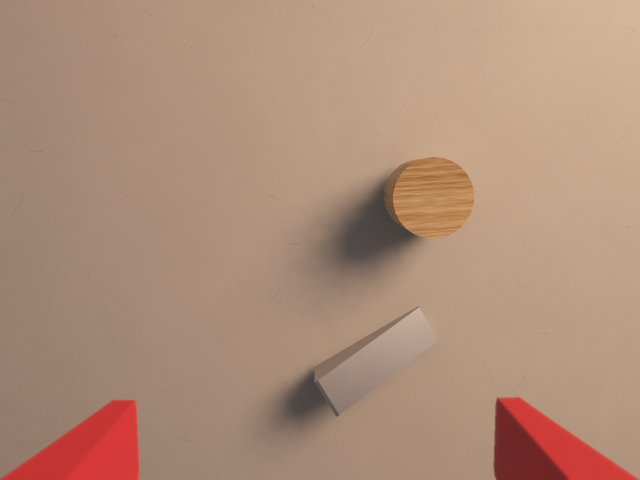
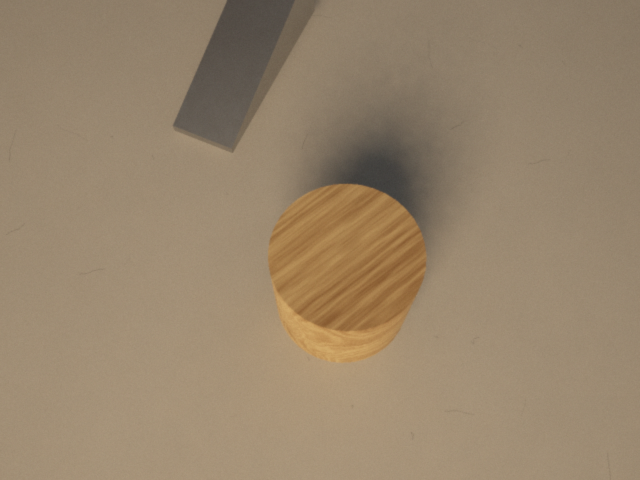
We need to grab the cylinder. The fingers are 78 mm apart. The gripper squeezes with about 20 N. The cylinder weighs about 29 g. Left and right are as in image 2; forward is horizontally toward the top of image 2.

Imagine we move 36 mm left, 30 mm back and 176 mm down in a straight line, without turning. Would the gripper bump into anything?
No
